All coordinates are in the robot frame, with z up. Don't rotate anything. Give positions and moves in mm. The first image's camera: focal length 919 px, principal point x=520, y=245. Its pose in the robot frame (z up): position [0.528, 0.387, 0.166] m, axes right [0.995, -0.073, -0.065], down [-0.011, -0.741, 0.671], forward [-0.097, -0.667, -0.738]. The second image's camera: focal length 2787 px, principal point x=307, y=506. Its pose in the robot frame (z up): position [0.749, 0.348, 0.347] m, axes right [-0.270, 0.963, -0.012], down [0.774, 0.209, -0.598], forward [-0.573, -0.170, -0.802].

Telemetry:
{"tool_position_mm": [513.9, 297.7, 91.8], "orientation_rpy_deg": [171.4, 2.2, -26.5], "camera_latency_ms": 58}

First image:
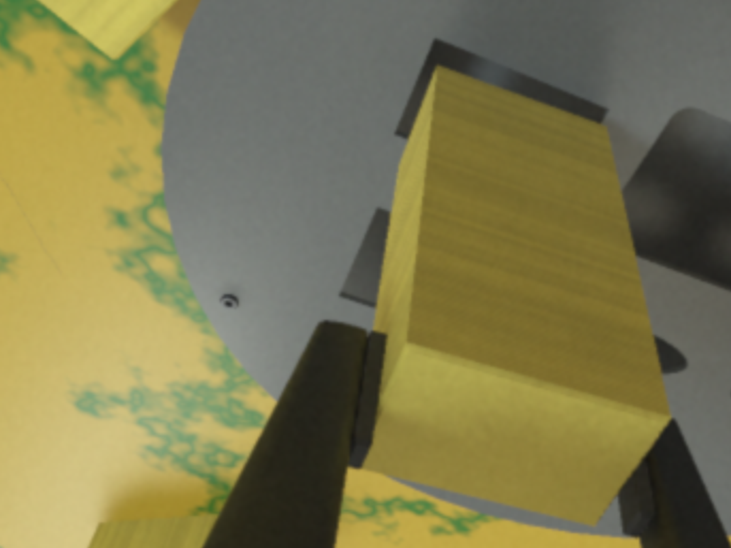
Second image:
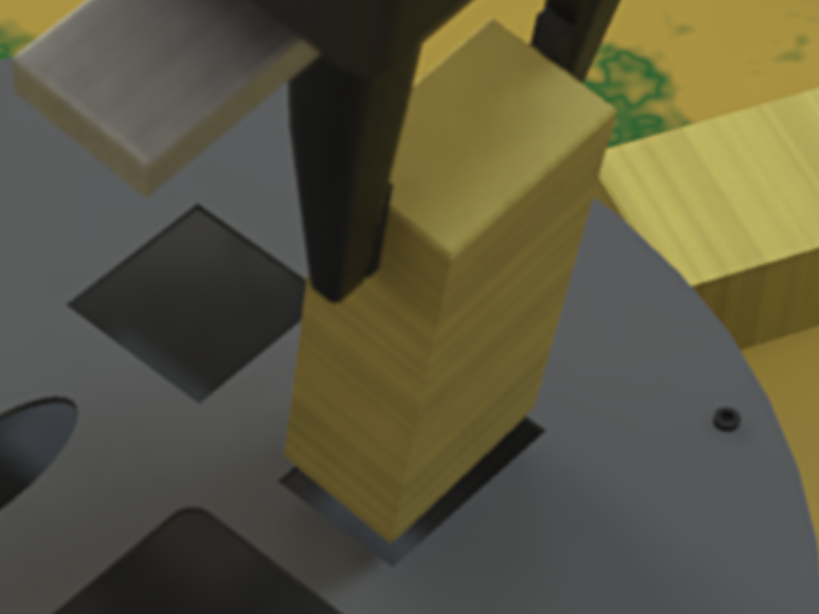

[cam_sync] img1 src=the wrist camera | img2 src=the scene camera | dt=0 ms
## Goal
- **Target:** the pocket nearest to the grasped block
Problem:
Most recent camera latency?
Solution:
58 ms
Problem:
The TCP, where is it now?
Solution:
[513.9, 297.7, 91.8]
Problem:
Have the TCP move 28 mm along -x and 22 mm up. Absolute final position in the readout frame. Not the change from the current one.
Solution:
[485.9, 297.7, 113.8]
